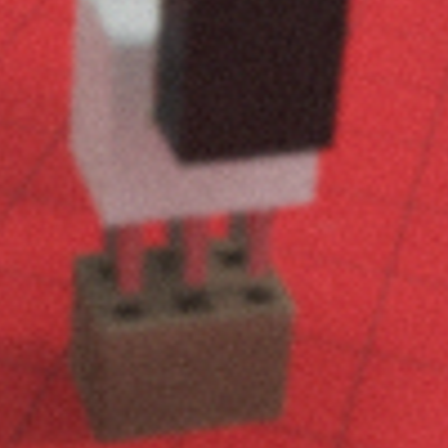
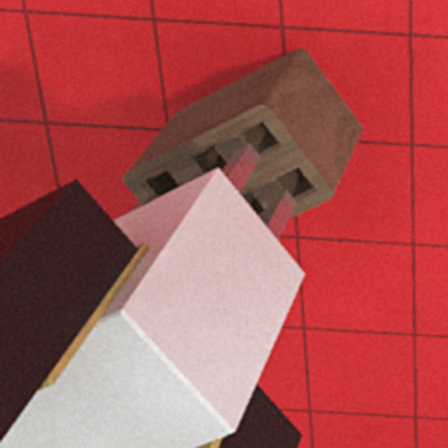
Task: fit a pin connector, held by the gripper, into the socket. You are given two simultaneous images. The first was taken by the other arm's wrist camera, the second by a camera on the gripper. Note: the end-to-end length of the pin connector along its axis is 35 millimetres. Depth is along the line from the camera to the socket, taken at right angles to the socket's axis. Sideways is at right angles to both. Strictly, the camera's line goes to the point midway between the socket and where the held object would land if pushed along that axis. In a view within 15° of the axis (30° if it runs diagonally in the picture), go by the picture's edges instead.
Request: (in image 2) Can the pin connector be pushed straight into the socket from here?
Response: Yes. It's lined up and straight, so guide it straight in.
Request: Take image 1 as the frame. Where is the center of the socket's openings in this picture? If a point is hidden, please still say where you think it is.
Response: (182, 281)
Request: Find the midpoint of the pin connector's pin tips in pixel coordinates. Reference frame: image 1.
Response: (182, 259)
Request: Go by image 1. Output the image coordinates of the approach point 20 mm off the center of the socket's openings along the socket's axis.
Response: (192, 141)
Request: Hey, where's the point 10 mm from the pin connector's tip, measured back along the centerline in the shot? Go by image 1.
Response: (187, 189)
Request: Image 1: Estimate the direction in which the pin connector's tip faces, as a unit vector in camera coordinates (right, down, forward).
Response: [-0.05, 0.90, 0.42]
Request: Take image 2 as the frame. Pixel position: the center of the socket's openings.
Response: (228, 186)
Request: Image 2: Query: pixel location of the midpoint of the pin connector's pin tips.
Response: (217, 201)
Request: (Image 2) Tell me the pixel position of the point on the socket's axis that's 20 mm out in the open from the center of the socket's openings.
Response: (163, 287)
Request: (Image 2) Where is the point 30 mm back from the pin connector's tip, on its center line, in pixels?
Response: (104, 377)
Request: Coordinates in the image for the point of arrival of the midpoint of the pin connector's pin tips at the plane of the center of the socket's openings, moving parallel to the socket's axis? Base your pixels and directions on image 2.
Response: (226, 187)
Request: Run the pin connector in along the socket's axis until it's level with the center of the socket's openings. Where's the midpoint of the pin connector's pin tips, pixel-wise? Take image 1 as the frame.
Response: (181, 281)
